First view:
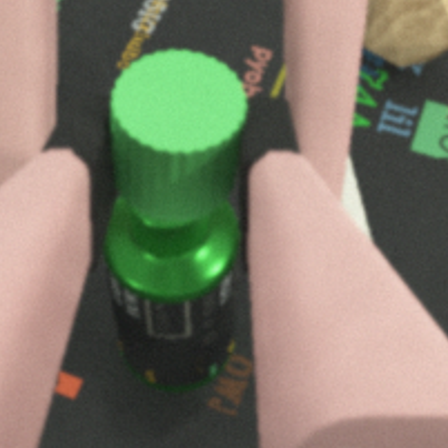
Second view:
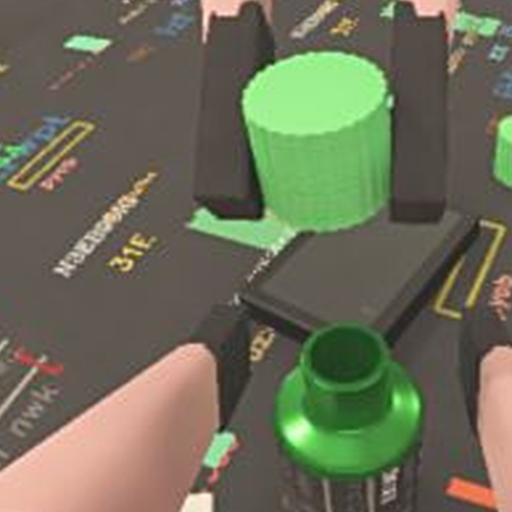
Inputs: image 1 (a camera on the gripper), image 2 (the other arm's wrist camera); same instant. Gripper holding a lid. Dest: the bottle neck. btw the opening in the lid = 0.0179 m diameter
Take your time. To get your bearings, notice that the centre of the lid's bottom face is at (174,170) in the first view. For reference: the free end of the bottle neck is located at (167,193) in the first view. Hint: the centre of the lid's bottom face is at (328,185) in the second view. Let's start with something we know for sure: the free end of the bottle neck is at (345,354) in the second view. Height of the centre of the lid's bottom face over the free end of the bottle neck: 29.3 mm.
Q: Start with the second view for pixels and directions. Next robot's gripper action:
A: Swing the lid's upper end 4° to the right and 4° away from the viewer, pivoting on its leading end. Shift the lid 1 mm to the right and 13 mm toward the viewer. Then guide it straight on.
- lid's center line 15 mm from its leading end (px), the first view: (178,117)
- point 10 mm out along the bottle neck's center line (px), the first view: (166,167)
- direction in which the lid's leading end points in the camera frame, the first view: [-0.07, 0.67, 0.74]
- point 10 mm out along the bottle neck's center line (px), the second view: (343,318)
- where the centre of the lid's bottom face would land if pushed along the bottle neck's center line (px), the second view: (335,303)
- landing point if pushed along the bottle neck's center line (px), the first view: (178,248)
